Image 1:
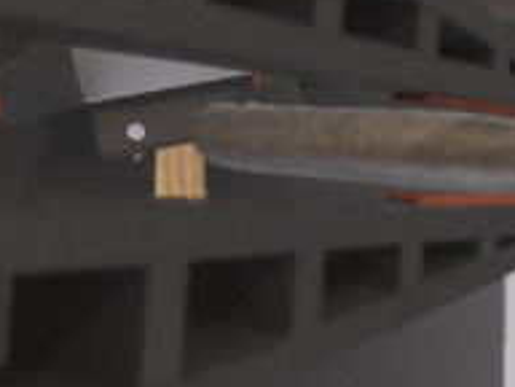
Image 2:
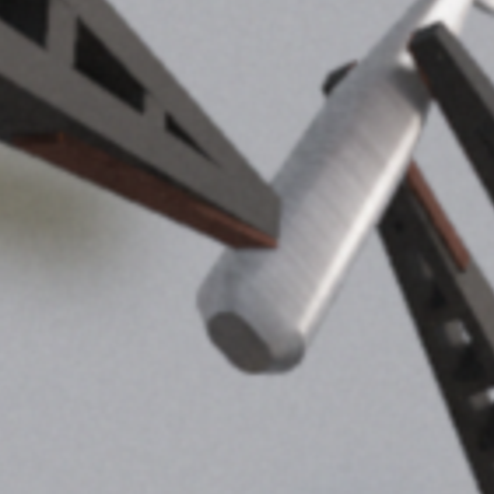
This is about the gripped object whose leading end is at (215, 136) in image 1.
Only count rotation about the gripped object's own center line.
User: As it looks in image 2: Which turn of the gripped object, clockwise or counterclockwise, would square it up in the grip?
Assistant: clockwise
